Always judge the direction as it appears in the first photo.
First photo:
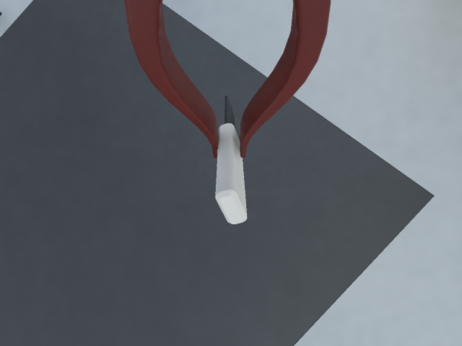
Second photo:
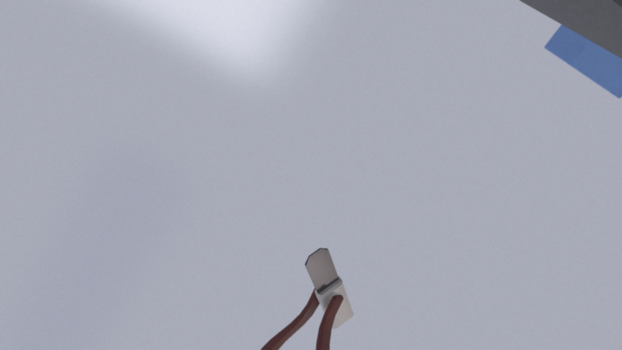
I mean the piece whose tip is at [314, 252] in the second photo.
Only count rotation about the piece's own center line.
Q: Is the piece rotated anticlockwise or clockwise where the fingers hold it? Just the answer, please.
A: anticlockwise
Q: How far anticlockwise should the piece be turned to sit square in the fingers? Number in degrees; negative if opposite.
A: -18
